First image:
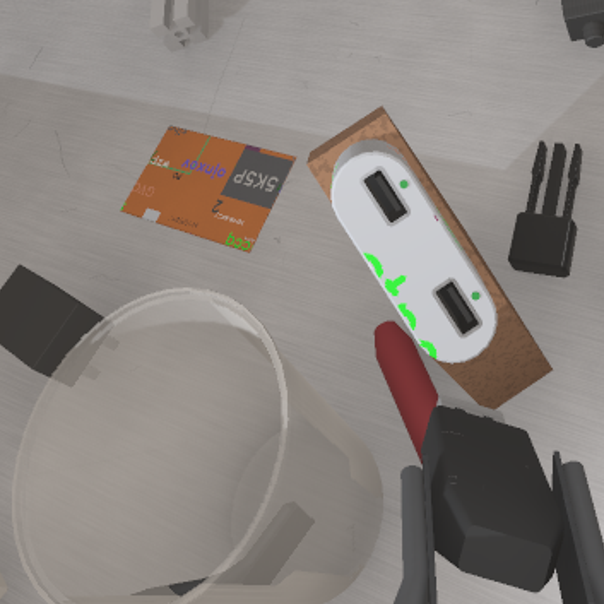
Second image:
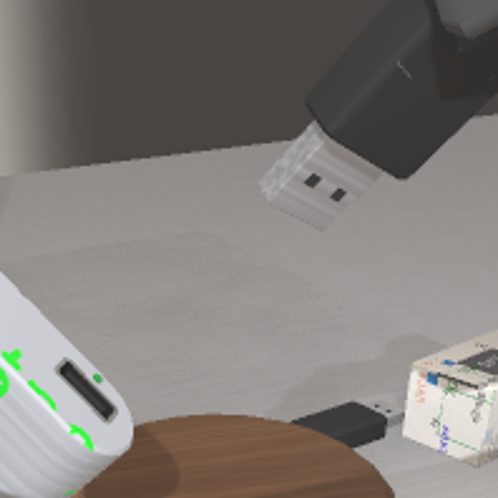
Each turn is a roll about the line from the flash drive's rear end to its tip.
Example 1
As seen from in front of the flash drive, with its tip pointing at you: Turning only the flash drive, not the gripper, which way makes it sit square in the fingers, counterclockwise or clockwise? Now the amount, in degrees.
clockwise, 17.7 degrees

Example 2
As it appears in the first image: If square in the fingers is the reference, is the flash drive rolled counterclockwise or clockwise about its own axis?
clockwise
